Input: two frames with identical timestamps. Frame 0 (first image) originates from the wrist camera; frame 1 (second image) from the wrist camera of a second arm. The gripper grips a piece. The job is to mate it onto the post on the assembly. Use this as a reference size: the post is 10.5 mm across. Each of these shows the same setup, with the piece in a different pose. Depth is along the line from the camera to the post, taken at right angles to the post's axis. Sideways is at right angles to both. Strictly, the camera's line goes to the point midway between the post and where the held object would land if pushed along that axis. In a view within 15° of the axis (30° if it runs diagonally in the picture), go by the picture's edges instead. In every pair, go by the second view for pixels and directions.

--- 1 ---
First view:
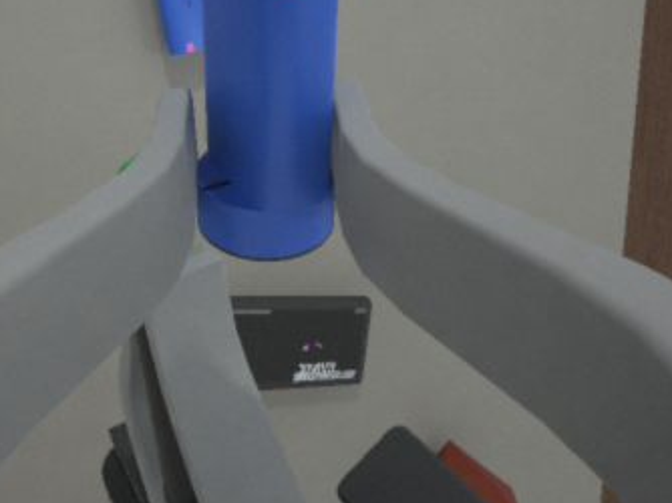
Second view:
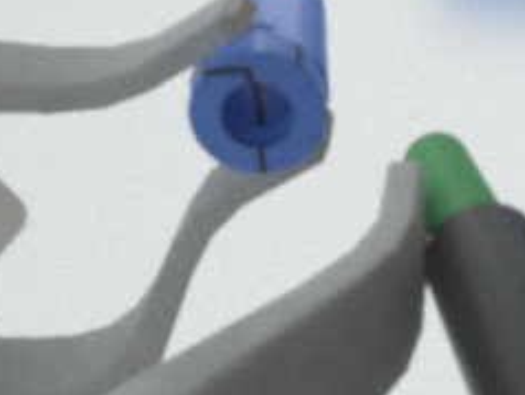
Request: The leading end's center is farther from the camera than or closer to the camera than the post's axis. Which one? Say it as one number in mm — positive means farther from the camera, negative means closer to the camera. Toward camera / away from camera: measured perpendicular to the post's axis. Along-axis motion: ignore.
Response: -13
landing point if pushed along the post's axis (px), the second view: (257, 123)
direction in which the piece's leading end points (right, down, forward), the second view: [0.12, 0.48, -0.87]

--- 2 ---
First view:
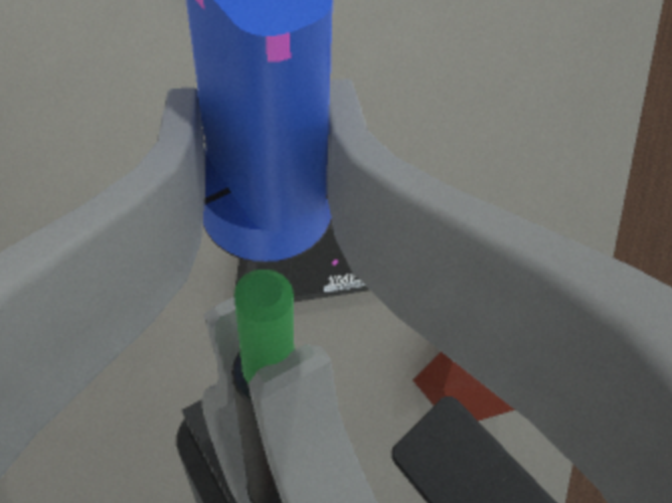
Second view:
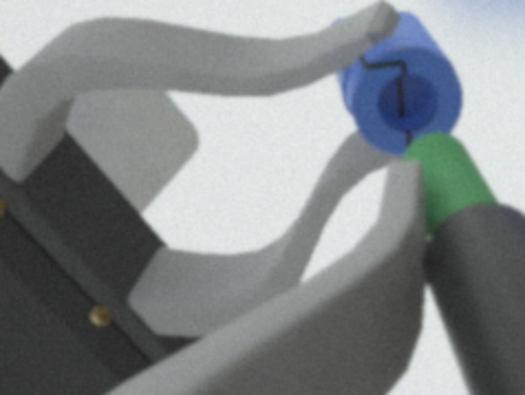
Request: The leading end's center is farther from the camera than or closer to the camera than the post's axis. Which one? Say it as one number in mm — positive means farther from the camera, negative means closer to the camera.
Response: -1
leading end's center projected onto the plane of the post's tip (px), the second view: (432, 151)
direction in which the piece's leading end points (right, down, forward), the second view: [0.19, 0.38, -0.90]

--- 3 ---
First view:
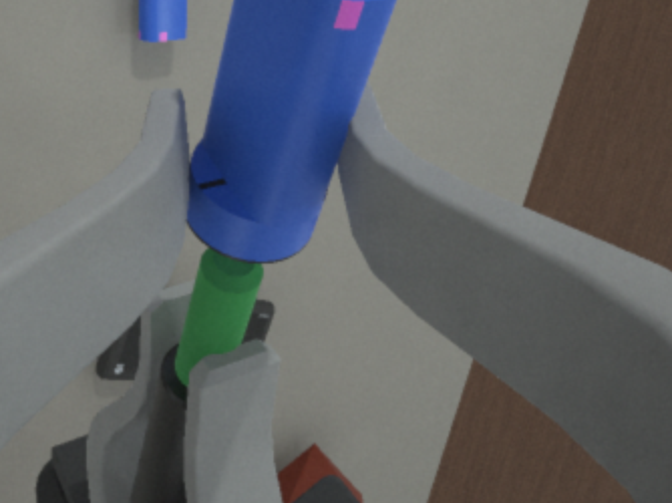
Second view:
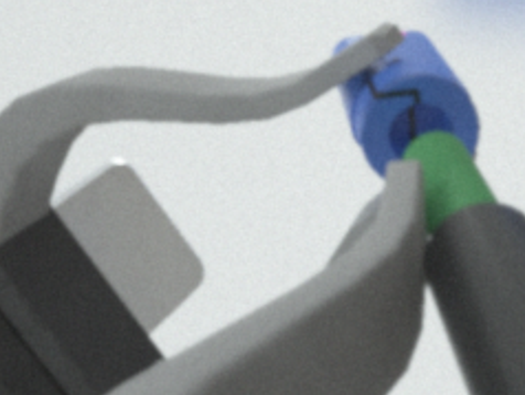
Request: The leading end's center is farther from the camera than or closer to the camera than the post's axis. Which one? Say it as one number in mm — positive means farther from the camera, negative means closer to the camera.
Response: 0
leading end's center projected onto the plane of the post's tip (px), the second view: (433, 159)
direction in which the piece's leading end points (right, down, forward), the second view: [0.19, 0.38, -0.90]
